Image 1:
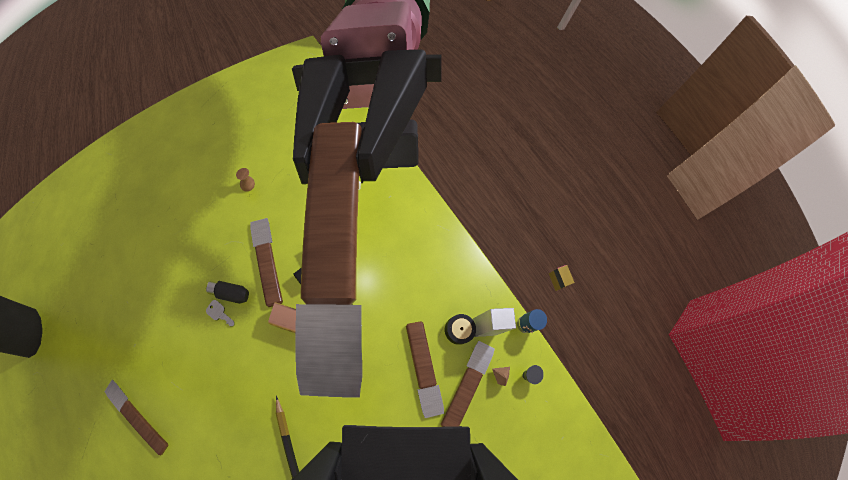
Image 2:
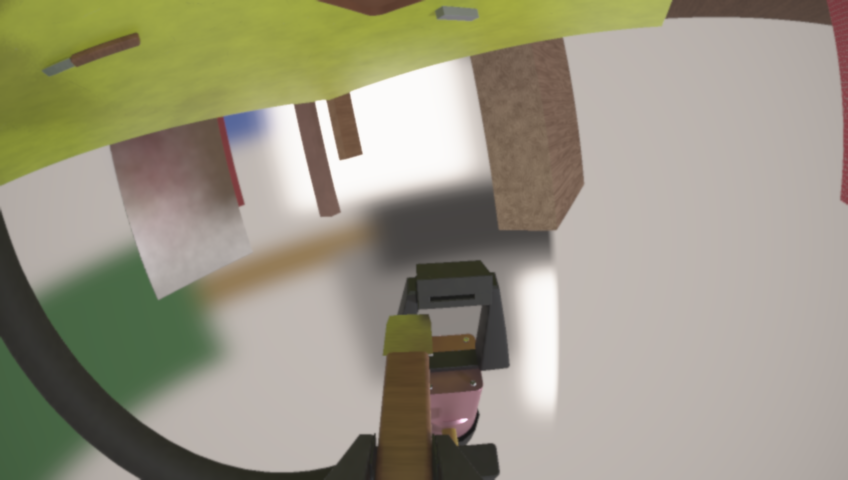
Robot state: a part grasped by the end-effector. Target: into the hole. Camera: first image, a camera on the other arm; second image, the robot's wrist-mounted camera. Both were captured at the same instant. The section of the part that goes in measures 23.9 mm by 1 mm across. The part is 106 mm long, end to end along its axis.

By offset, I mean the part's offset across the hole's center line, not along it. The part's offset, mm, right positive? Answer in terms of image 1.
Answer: -25 mm
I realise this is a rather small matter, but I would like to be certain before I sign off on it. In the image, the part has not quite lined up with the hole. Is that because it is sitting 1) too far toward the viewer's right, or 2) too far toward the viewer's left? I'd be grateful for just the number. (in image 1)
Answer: 2
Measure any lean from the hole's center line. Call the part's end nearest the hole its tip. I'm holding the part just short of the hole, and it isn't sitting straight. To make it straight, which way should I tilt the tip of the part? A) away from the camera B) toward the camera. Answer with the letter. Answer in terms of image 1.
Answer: B
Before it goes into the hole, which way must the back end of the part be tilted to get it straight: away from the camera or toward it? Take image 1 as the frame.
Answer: The back end must be tilted 13.7° away from the camera.
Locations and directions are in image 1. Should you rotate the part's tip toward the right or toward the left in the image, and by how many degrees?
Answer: Toward the left, 3.5°
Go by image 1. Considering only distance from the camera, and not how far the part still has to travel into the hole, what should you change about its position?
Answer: Move it farther from the camera
